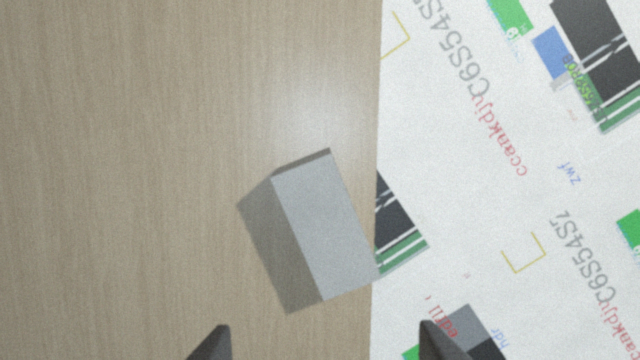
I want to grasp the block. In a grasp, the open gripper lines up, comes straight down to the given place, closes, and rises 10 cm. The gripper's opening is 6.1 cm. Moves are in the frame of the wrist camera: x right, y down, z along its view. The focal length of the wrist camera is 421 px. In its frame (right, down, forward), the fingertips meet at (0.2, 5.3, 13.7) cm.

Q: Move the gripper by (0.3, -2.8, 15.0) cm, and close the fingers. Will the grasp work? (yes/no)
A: yes

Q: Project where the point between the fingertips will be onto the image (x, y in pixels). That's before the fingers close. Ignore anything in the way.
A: (326, 217)

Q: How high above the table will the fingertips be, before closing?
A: 0.4 cm

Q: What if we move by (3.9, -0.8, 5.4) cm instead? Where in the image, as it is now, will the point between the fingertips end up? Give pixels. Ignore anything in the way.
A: (408, 278)

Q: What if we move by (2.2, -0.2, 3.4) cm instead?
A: (377, 304)

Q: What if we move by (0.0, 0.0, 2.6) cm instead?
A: (324, 316)

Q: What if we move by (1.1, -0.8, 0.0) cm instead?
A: (357, 316)

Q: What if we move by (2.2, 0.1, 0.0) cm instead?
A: (392, 345)

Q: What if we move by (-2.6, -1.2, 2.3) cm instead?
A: (254, 286)

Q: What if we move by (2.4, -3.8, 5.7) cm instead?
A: (376, 212)
